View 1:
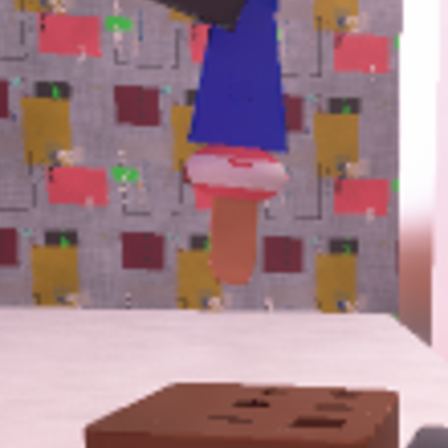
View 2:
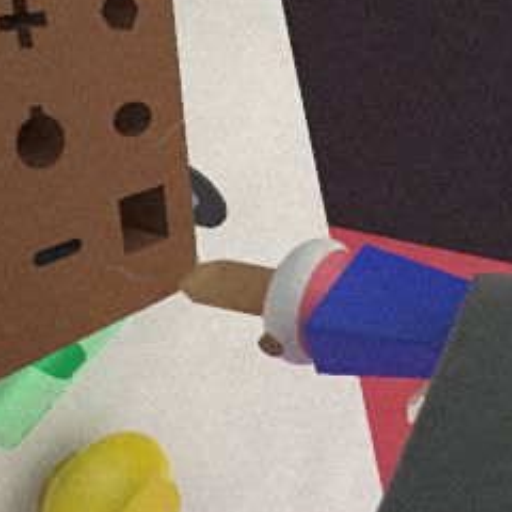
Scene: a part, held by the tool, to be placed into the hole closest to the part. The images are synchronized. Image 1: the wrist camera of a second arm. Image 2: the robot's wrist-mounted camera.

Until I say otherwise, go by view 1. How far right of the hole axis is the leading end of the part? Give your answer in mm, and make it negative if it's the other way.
0.8
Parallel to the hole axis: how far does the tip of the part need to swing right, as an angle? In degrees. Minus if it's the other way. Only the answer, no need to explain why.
4
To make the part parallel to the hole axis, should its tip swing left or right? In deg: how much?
Right, 4 degrees
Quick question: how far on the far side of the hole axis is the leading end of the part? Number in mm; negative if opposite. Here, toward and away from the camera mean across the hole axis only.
1.2
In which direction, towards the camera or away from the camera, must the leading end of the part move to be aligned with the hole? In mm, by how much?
Towards, 1.2 mm
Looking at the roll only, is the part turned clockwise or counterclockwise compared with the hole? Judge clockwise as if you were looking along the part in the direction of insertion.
Counterclockwise
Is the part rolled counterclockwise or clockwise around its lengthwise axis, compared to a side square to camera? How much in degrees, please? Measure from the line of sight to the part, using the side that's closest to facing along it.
Unclear from this view: probably between 22 degrees clockwise and 19 degrees counterclockwise. A closer look or another angle would help.
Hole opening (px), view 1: (230, 419)
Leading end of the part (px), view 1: (231, 284)
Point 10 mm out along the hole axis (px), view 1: (229, 374)
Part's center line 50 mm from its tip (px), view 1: (242, 36)
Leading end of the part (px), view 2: (191, 276)
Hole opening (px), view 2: (58, 252)
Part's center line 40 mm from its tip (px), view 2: (413, 320)
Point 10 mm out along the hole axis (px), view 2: (101, 263)
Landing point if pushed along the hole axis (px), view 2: (59, 244)
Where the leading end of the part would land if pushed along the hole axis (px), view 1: (234, 418)
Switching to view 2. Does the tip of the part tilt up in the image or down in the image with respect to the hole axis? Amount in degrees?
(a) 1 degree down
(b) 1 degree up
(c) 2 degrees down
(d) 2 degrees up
c
